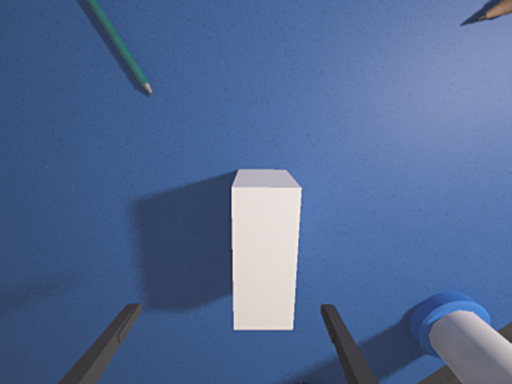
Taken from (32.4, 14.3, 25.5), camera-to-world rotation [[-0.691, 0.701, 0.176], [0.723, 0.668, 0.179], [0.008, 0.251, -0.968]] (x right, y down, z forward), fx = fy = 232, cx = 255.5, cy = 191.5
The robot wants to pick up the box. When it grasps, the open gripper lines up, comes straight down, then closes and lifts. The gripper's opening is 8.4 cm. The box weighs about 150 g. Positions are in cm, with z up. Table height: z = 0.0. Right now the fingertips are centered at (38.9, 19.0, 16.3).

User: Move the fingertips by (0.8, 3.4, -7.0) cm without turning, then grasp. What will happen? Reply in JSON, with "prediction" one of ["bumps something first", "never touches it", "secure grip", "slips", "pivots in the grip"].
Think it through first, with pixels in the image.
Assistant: Open fingertips: (212, 273) and (318, 273)
Their height above the table: 9.3 cm
Way in: clear.
Between the pads: nothing. They close 0.7 cm short of it.
Answer: {"prediction": "never touches it"}
